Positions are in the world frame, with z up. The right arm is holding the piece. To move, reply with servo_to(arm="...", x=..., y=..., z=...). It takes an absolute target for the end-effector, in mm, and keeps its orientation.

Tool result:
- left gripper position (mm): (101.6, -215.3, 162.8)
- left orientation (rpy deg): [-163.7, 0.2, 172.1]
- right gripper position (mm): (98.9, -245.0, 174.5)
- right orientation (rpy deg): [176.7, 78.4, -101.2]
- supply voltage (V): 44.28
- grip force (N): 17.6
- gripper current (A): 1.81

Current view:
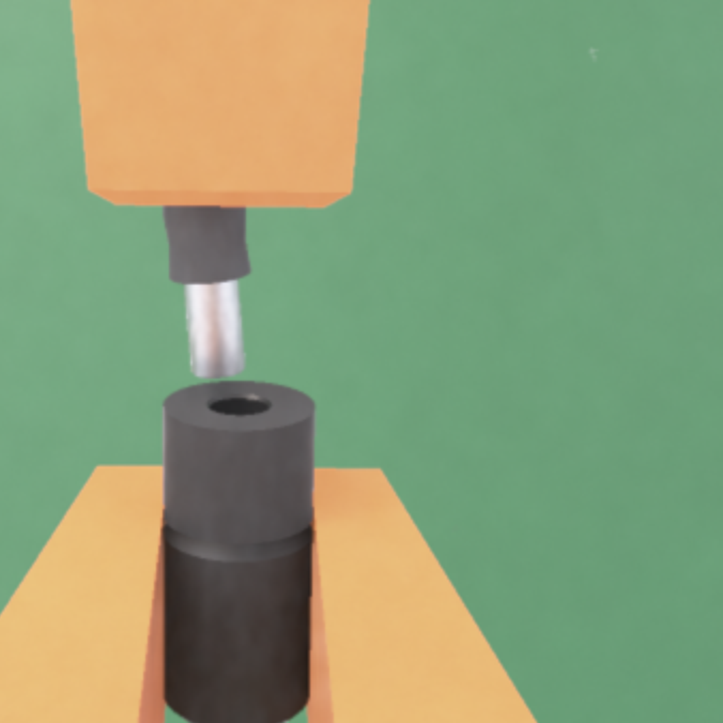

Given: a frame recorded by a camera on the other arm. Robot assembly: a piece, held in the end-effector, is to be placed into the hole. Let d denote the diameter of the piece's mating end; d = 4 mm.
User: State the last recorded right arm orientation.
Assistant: [176.7, 78.4, -101.2]
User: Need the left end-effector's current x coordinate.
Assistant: 101.6
